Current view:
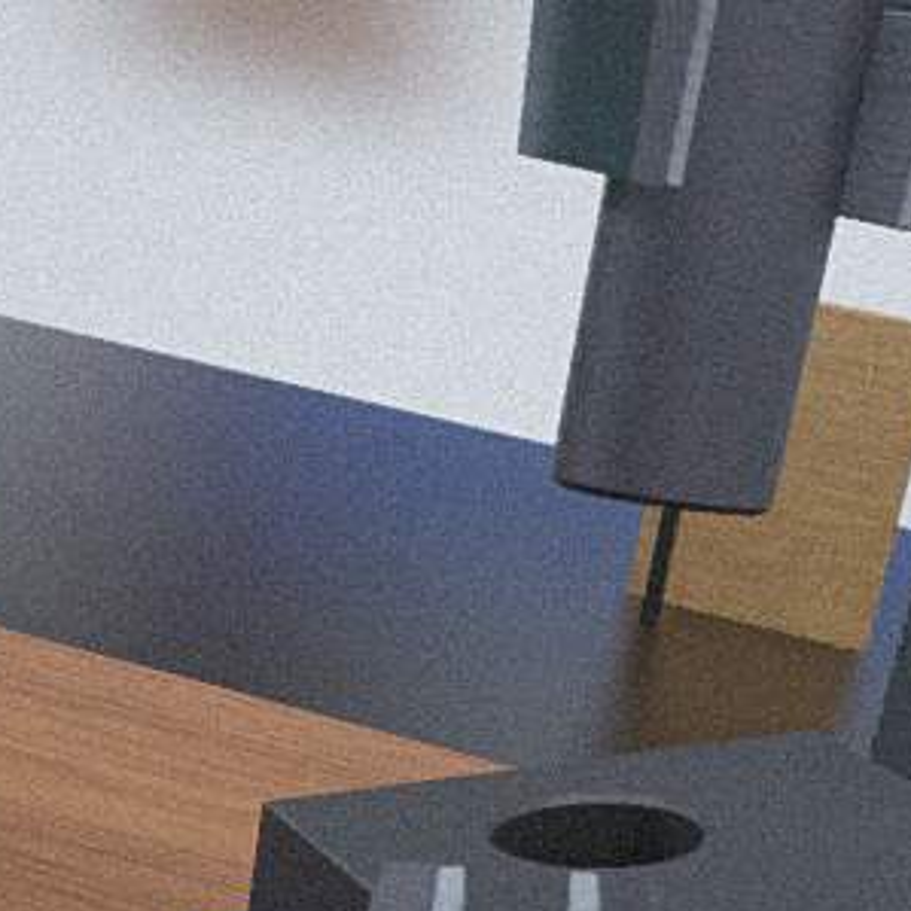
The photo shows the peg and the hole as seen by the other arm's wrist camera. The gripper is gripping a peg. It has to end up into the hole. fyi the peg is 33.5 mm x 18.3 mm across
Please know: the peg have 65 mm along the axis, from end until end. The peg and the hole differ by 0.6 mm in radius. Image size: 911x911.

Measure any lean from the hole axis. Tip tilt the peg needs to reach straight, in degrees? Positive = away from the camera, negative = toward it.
+5°
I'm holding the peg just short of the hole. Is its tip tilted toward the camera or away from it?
Toward the camera.
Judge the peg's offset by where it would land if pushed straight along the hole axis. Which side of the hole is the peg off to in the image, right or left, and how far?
Left, 1.2 mm
